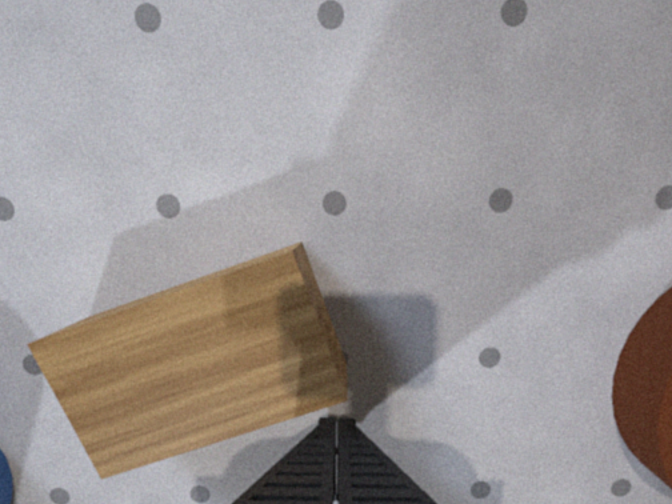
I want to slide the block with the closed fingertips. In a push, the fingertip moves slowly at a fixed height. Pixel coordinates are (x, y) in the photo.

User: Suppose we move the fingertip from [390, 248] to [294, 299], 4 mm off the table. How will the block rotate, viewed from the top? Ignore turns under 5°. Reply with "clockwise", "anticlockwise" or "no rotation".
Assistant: no rotation
